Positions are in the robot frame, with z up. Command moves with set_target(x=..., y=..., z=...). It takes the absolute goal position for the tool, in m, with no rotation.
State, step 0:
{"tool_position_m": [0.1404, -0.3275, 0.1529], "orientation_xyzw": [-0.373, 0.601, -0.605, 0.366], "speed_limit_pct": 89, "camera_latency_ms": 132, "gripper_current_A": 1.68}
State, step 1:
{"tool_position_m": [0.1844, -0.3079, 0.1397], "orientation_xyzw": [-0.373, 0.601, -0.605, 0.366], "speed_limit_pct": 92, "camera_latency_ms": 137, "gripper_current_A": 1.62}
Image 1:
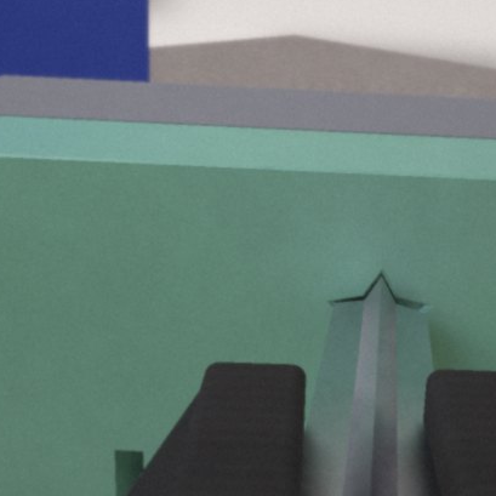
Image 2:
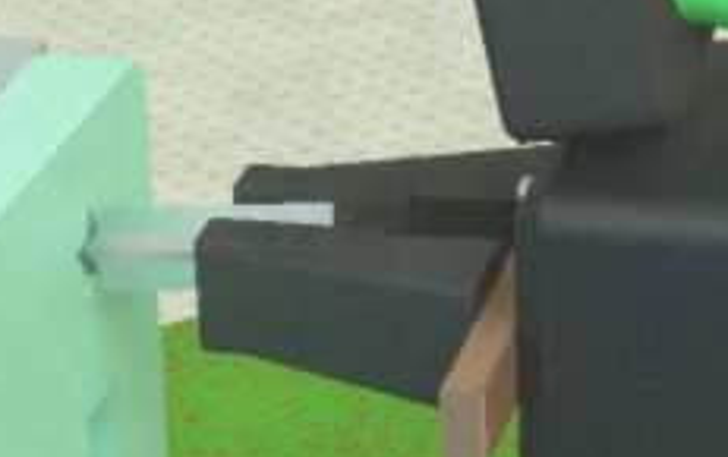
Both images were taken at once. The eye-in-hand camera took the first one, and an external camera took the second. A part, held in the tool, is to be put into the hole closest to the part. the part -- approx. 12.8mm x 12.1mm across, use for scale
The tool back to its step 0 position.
set_target(x=0.1404, y=-0.3275, z=0.1529)

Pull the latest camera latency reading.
137 ms

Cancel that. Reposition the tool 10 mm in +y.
set_target(x=0.1844, y=-0.2979, z=0.1397)
